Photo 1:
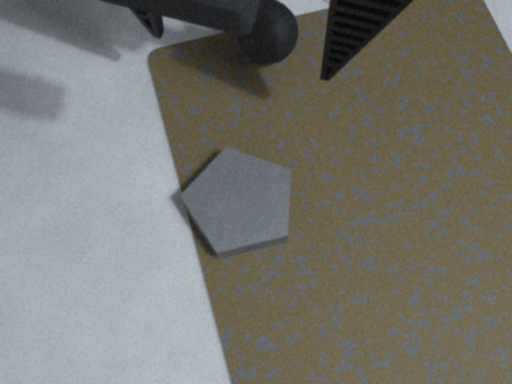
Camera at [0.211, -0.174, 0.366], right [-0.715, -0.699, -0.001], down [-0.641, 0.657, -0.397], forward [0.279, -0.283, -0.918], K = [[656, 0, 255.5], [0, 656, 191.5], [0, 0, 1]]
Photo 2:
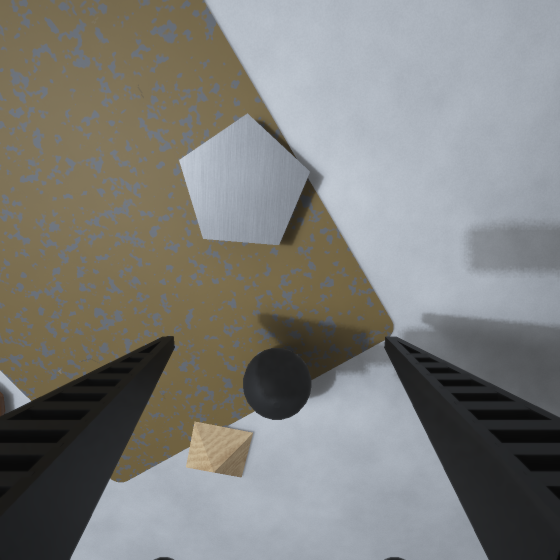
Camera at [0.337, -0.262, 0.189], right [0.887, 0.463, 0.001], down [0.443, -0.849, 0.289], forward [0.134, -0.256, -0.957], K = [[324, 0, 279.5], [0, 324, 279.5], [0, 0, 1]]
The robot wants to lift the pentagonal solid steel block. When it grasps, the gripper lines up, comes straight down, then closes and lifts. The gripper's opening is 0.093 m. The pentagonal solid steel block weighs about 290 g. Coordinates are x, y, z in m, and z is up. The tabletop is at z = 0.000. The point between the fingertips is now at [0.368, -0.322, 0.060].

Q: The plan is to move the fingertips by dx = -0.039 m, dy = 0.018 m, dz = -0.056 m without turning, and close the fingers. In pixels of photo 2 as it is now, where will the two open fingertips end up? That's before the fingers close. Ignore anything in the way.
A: [152, 243] and [314, 243]

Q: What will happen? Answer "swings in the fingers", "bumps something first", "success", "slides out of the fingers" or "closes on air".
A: slides out of the fingers
